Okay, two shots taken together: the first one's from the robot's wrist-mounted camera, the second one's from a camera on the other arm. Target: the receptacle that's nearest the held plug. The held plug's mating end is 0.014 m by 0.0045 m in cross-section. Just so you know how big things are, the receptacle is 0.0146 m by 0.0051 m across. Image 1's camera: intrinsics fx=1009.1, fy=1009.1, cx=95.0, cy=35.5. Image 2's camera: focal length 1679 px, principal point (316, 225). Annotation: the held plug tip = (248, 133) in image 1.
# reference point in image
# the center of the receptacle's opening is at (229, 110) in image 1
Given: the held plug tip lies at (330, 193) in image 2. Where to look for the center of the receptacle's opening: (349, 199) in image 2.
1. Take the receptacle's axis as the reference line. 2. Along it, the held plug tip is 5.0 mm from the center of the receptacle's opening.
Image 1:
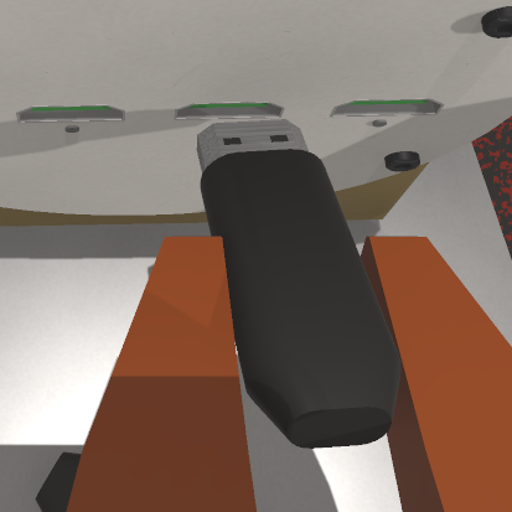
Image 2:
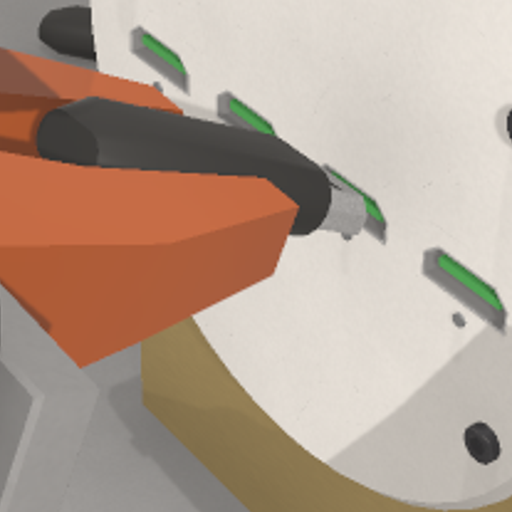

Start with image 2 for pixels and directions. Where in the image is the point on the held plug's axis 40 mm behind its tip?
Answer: (107, 153)
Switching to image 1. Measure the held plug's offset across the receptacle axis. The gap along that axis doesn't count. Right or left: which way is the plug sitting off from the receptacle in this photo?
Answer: right
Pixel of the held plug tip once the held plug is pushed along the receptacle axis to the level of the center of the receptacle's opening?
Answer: (245, 99)
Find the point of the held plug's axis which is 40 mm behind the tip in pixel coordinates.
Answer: (323, 376)
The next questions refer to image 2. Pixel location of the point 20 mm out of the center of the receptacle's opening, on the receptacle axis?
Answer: (226, 251)
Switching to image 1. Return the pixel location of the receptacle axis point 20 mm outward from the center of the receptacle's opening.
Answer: (240, 250)
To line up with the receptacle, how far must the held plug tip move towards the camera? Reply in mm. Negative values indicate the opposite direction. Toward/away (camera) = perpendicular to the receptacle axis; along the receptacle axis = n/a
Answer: -3.7
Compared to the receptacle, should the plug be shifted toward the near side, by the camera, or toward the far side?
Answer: Toward the far side, 3.7 mm.
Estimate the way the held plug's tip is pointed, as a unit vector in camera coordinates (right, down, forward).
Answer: [-0.06, -0.54, 0.84]
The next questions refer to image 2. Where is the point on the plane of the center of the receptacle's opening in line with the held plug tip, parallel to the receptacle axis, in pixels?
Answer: (360, 181)
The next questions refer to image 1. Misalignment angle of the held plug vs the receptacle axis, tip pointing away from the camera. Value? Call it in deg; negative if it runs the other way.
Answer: 30
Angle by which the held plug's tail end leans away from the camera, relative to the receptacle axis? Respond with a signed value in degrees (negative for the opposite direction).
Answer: -30
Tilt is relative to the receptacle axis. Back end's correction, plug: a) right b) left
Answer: b
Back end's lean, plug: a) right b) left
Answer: a
